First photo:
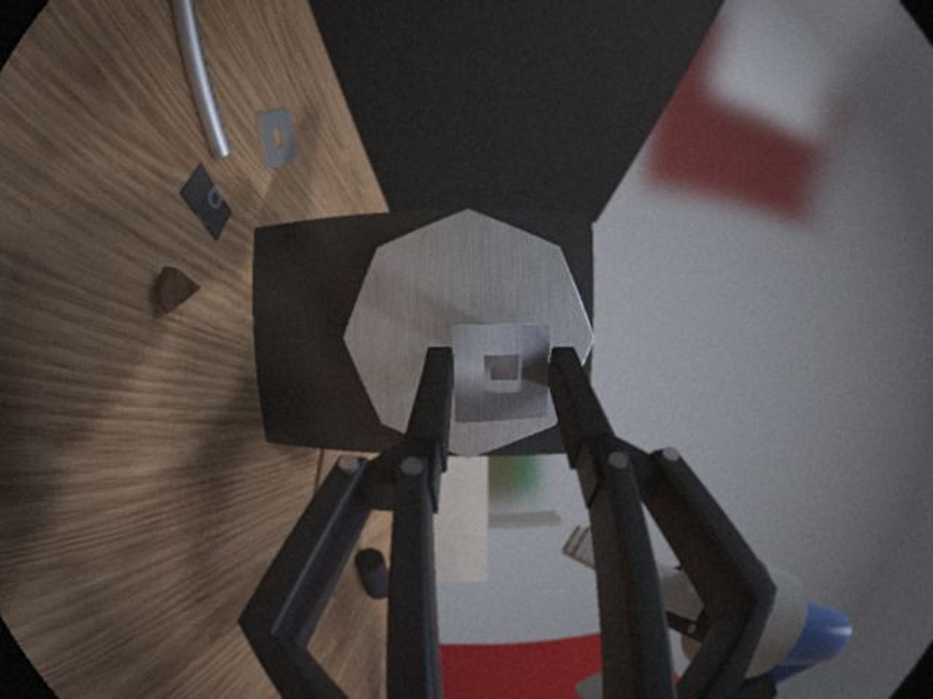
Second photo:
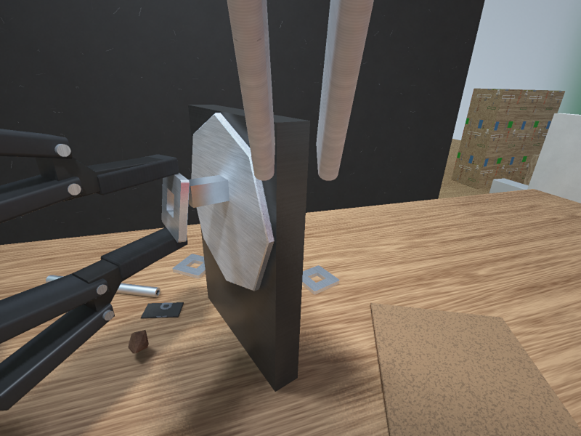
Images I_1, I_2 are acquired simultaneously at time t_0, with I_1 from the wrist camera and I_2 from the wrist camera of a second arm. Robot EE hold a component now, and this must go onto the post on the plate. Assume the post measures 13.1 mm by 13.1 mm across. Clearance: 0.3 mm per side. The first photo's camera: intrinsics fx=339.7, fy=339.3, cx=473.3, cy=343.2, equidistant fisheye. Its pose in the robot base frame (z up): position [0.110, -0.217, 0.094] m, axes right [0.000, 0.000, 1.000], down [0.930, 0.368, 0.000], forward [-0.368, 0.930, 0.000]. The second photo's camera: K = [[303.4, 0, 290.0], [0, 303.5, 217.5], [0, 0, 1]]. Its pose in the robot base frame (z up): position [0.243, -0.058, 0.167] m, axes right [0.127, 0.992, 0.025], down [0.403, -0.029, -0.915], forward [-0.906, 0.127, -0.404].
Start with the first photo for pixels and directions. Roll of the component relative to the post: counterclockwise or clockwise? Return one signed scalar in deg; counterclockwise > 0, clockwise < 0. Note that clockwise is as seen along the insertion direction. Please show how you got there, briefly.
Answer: Across its leading end, its midline runs from [499, 416] to [500, 324]
Matched to the post, that would run from [499, 416] to [500, 324]
So it's rolled about 0°
Answer: 0

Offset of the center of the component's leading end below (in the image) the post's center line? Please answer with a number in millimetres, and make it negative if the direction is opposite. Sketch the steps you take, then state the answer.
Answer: Leading end at [500, 371], post at [507, 363]
Gap along the axis ≈ 6.6 mm
Pushed straight on, it lands at [498, 368]
Its miss has a component of 4.9 px down in the image
Scale that way ≈ 2.56 px/mm
Offset = 4.9 / 2.56 = 1.9 mm
Answer: +1.9

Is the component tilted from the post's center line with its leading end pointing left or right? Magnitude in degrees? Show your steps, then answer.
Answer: Leading end at [500, 371]
10 mm back along its center line: [507, 377]
If it were straight, that would be at [502, 377]
The difference has a component of 4.8 px right
At about 2.96 px/mm, that's 4.8 / 2.96 = 1.6 mm
Its rear end leans asin(1.6 / 10) = 9° that way, so its leading end points left
Answer: left, 9 deg

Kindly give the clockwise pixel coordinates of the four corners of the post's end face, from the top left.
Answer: [490, 346], [524, 346], [524, 379], [490, 380]

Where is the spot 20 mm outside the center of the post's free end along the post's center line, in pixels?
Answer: [513, 374]

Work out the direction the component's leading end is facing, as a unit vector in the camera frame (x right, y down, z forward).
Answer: [-0.16, -0.11, 0.98]

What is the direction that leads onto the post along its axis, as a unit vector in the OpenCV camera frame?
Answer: [0.00, -0.12, 0.99]

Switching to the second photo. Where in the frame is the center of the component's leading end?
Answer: [178, 202]

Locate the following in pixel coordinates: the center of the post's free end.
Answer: [188, 194]

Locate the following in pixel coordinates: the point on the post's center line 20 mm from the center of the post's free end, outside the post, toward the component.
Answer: [151, 200]

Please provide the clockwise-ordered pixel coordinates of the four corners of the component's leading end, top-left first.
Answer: [170, 166], [189, 180], [186, 242], [168, 220]

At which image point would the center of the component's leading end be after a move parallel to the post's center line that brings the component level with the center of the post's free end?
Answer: [189, 200]

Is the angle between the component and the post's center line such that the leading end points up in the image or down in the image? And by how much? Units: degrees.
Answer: down, 9 deg
